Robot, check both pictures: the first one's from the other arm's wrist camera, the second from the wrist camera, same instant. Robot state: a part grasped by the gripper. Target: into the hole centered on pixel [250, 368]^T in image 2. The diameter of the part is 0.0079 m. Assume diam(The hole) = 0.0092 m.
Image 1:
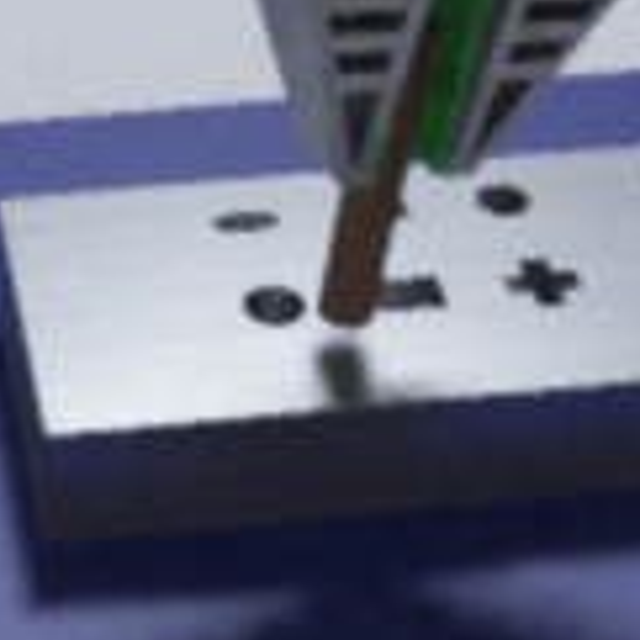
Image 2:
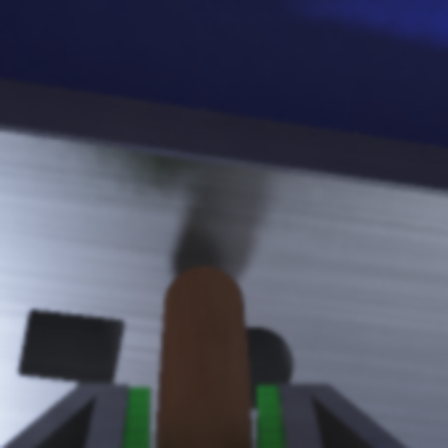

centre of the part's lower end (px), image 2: (204, 303)
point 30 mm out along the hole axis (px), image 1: (292, 126)
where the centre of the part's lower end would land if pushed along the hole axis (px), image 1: (341, 340)
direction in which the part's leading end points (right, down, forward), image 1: [-0.09, 0.83, 0.56]
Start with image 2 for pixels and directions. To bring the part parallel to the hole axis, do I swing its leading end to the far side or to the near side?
far side
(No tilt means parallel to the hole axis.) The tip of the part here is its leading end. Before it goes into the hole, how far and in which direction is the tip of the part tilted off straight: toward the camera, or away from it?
2.7° toward the camera
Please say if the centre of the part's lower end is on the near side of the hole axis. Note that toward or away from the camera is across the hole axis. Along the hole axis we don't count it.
yes
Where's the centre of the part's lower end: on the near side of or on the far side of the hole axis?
near side
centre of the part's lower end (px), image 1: (344, 313)
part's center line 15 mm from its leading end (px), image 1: (366, 215)
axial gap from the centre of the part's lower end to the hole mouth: 5 mm
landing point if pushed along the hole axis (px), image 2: (197, 284)
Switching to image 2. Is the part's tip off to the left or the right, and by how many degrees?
The right, 10.0°
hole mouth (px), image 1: (274, 305)
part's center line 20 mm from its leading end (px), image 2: (204, 434)
